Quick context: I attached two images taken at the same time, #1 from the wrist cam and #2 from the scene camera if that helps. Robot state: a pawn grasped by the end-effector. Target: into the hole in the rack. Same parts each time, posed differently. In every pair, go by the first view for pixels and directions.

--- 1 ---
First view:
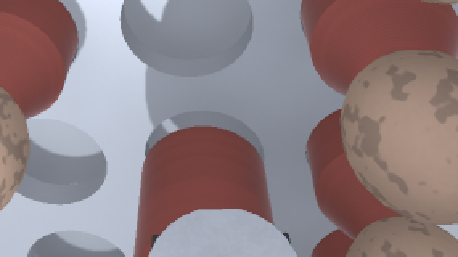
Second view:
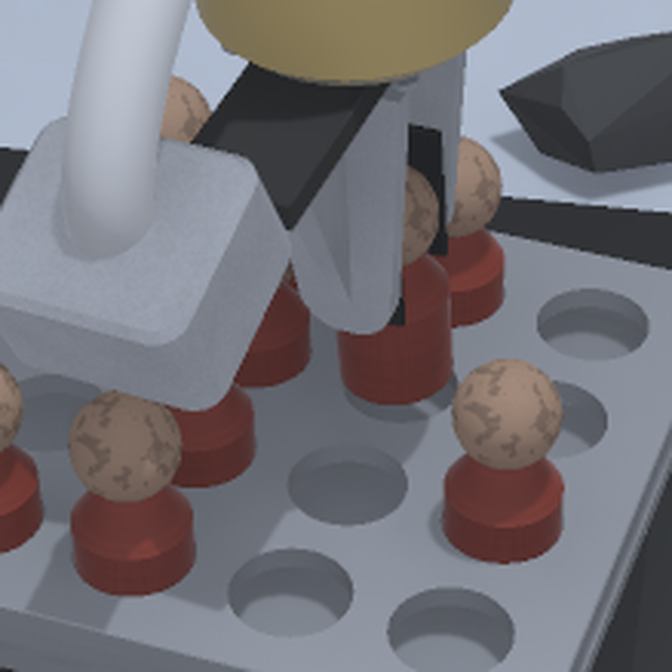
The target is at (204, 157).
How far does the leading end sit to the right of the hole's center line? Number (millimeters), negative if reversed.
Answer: -0.1
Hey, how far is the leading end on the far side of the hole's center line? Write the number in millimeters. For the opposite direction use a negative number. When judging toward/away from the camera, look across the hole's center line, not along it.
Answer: -2.1
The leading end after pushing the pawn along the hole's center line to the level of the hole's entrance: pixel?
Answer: (203, 149)

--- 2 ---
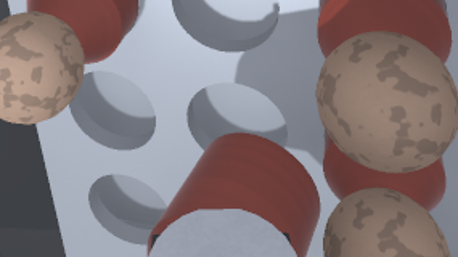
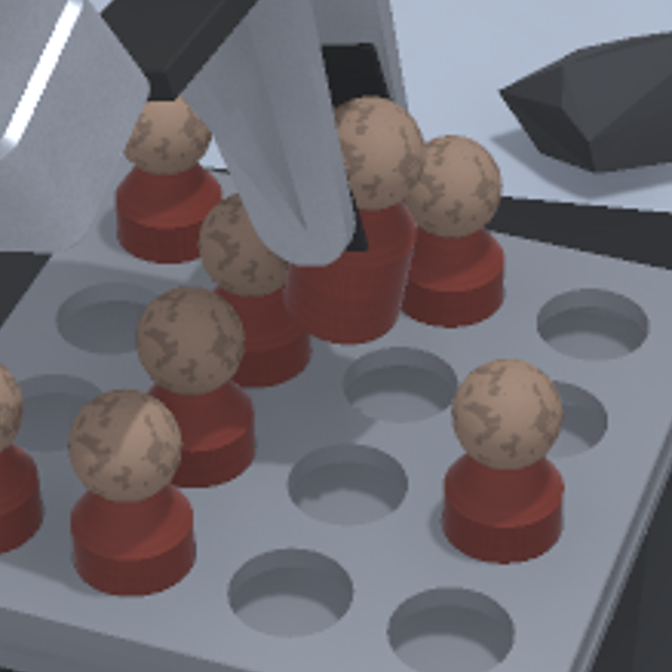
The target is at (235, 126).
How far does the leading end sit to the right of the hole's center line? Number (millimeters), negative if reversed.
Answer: 7.4
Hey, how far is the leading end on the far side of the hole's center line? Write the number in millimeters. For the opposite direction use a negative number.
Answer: -9.6
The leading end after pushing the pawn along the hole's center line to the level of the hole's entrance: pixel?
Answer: (276, 104)
